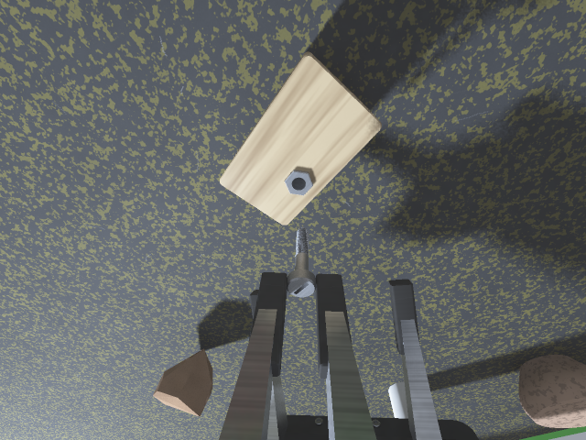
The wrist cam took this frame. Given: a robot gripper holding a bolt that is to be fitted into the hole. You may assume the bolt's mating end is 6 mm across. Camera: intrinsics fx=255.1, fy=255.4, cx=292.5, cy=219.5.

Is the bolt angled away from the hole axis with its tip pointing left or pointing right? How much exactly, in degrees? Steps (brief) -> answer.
Tip at (302, 232)
30 mm back along its center line: (301, 278)
If it were straight, that would be at (301, 278)
The difference has a component of 0.3 px left
At about 2.52 px/mm, that's 0.3 / 2.52 = 0.1 mm
Its tail end leans asin(0.1 / 30) = 0° that way
So: 0°
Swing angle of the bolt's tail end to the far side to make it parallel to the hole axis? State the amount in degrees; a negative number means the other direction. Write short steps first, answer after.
Tip at (302, 232)
30 mm back along its center line: (301, 278)
If it were straight, that would be at (301, 278)
The difference has a component of 0.2 px to the far side
At about 1.74 px/mm, that's 0.2 / 1.74 = 0.1 mm
Its tail end leans asin(0.1 / 30) = 0° that way
So: 0
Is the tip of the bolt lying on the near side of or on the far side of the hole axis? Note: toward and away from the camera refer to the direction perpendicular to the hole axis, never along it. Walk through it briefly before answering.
Tip at (302, 232), hole at (298, 184)
Gap along the axis ≈ 13.4 mm
Pushed straight in, it lands at (303, 217)
Its miss has a component of 32.9 px to the far side
Scale that way ≈ 1.68 px/mm
Offset = 32.9 / 1.68 = 19.6 mm
So: Far side
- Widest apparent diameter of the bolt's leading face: 12 px
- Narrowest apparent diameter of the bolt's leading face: 9 px
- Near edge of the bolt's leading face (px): (302, 227)
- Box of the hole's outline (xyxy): [291, 177, 305, 190]
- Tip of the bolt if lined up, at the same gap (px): (298, 197)
